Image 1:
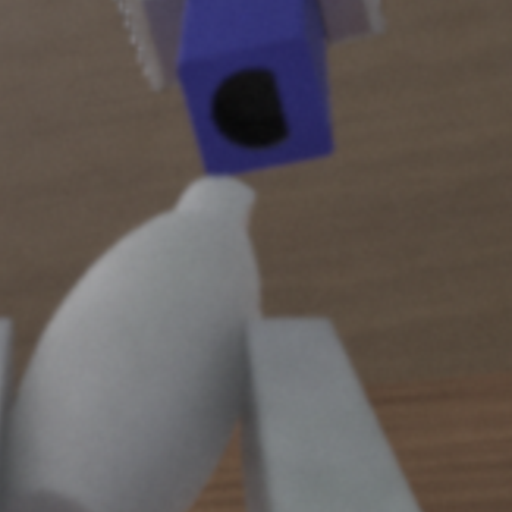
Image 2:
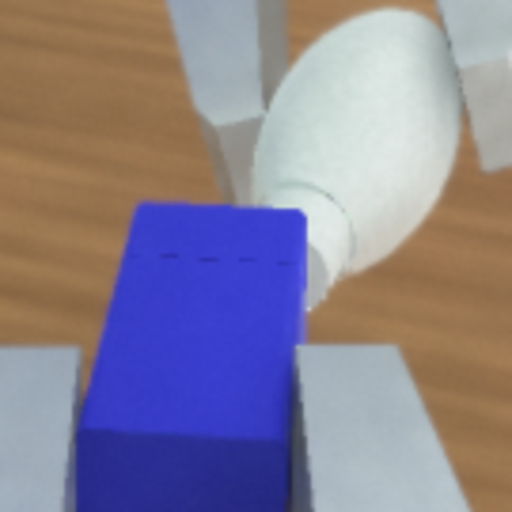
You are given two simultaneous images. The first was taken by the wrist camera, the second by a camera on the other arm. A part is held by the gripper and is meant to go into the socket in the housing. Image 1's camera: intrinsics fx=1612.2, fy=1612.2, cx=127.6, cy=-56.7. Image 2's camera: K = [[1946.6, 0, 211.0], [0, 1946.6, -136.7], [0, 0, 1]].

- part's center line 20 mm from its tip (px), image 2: (357, 142)
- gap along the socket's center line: 8.8 mm
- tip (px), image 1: (224, 214)
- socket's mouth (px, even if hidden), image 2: (220, 281)

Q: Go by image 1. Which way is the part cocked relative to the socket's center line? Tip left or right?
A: right

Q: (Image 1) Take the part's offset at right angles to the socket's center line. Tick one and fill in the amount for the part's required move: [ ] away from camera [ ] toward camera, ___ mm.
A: Toward camera, 4.9 mm

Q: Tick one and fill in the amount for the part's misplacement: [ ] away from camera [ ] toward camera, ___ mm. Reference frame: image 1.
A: Away from camera, 4.9 mm
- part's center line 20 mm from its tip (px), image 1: (145, 368)
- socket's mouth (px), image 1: (255, 109)
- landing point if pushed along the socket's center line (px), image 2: (273, 341)
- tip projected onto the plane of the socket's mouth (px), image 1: (227, 162)

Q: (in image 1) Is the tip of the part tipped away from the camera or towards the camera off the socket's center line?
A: towards

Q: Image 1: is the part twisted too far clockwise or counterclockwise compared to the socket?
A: clockwise
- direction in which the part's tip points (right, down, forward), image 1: [0.31, -0.36, 0.88]
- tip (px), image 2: (281, 270)
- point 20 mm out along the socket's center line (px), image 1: (252, 231)
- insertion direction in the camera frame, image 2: [-0.09, 0.32, -0.94]

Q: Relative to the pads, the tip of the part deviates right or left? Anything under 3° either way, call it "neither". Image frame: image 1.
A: right

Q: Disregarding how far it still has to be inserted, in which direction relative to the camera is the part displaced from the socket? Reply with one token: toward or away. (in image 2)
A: away

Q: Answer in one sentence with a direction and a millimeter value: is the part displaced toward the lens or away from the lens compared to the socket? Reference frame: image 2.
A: It is displaced 3.7 mm away from the lens.
